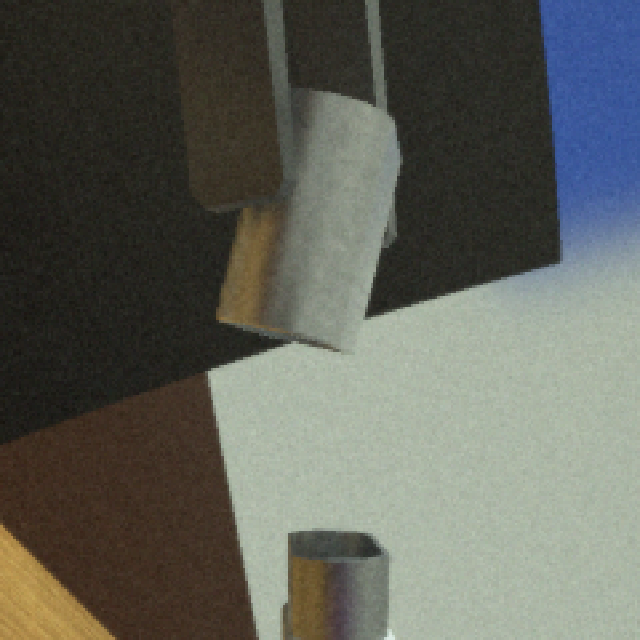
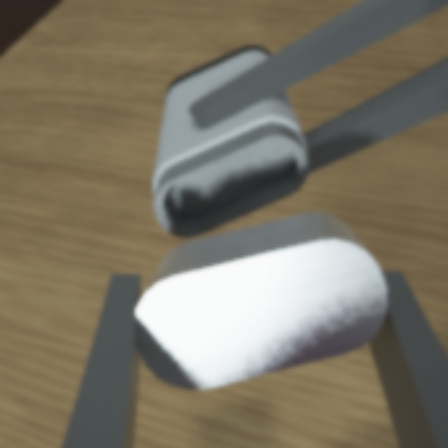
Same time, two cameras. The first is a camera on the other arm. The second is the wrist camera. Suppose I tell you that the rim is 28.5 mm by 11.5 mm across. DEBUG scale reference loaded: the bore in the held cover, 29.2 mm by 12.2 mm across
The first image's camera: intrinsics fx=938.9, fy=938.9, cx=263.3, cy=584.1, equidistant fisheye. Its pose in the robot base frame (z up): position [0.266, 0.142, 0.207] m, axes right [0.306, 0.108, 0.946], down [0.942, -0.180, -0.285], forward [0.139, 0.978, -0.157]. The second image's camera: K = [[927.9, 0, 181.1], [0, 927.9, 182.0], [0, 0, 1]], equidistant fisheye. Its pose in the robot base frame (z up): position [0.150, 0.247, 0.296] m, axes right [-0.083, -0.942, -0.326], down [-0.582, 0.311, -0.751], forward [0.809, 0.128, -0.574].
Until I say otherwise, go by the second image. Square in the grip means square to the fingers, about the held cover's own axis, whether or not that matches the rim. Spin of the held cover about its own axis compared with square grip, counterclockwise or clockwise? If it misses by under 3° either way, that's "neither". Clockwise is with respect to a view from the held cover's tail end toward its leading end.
Counterclockwise

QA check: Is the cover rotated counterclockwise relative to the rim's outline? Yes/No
No

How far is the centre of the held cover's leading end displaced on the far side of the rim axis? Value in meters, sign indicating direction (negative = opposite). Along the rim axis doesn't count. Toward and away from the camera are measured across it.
0.0052

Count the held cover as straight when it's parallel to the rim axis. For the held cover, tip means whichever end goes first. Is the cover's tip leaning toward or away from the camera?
It's leaning away from the camera.

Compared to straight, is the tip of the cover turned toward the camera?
No

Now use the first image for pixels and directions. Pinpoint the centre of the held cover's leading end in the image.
(290, 338)

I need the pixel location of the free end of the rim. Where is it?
(335, 543)

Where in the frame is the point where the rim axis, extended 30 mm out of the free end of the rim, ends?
(336, 305)

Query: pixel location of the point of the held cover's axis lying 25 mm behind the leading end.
(336, 147)

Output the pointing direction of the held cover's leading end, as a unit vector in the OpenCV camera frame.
[-0.23, 0.95, 0.23]

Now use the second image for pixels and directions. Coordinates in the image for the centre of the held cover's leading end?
(257, 273)

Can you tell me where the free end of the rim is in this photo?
(231, 188)

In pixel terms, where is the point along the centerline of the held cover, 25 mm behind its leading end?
(260, 312)

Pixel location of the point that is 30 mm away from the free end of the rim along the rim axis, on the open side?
(237, 255)

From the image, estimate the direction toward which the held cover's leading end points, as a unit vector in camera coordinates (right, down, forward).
[0.07, -0.10, 0.99]

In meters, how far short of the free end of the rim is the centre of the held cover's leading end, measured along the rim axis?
0.0257 m

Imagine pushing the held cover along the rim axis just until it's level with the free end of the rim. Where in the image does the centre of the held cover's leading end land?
(249, 213)

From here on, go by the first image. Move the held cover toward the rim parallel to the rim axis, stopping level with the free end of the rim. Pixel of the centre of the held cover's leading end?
(290, 544)
